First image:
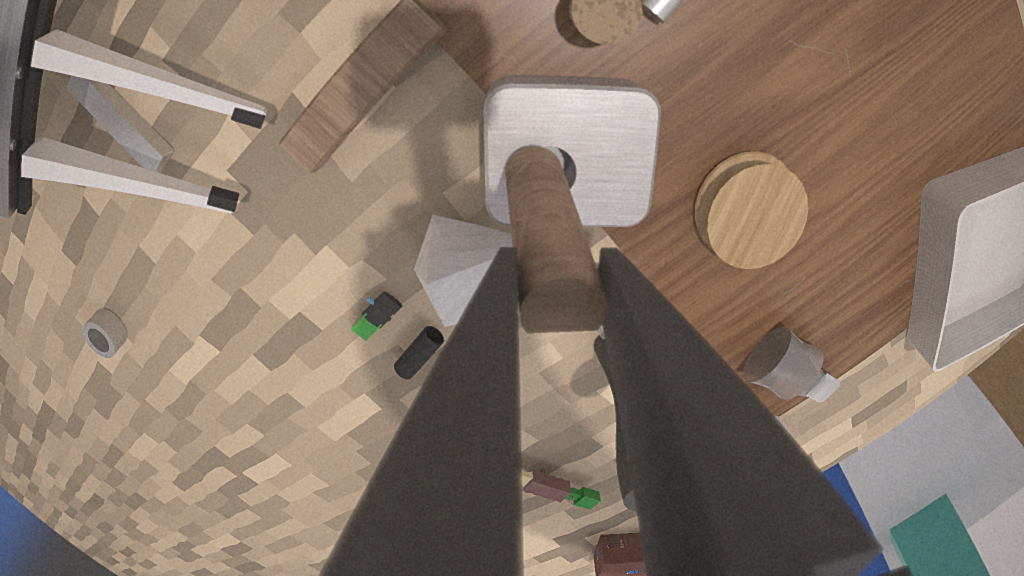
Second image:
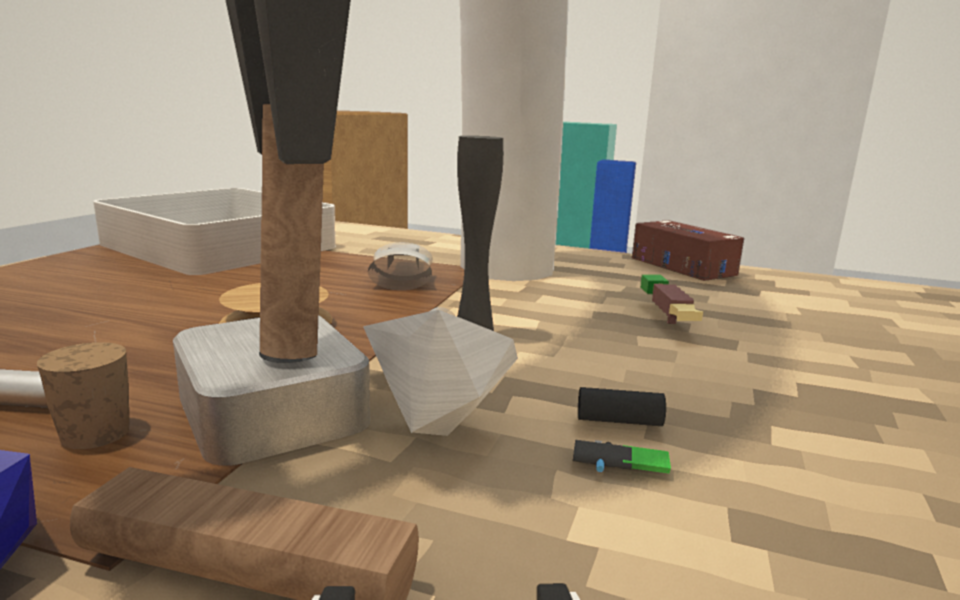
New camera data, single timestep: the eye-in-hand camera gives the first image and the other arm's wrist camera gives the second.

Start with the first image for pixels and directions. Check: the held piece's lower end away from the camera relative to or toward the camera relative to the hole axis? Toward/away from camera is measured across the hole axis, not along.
toward
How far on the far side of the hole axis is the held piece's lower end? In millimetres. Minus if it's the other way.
-2.3
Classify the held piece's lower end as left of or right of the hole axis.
left
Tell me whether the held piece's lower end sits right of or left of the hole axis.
left
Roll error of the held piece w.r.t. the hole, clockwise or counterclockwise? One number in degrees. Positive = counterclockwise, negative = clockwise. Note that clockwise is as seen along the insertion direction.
0.0
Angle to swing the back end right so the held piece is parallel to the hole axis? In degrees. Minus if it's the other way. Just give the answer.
-2.1
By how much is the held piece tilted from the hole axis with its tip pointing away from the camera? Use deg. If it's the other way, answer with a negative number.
-5.9
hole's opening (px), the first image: (548, 173)
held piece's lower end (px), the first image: (533, 172)
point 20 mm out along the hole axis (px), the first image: (551, 191)
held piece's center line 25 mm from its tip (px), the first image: (540, 201)
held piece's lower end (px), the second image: (291, 349)
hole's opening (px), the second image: (291, 351)
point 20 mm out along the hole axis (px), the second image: (288, 300)
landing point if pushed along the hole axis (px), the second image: (292, 357)
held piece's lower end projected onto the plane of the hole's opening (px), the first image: (533, 170)
